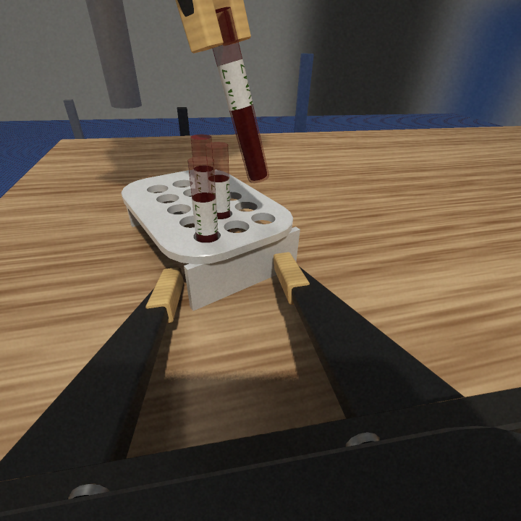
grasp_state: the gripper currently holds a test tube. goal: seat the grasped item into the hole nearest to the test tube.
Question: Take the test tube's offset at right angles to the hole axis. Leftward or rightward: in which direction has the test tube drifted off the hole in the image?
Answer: Leftward

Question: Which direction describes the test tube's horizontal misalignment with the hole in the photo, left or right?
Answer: Left

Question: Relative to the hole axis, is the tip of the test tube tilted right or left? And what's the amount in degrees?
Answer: right, 15.4°

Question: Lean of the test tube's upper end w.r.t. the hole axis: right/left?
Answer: left

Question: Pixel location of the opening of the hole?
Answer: (263, 218)

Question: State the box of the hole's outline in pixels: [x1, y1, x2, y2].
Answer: [251, 212, 275, 224]

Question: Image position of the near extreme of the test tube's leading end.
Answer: (258, 182)

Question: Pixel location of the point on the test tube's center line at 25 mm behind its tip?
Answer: (242, 114)

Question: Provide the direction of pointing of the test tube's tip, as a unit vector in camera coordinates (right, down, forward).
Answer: [0.24, 0.80, 0.55]

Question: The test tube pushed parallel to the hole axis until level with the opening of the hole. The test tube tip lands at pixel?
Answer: (258, 218)
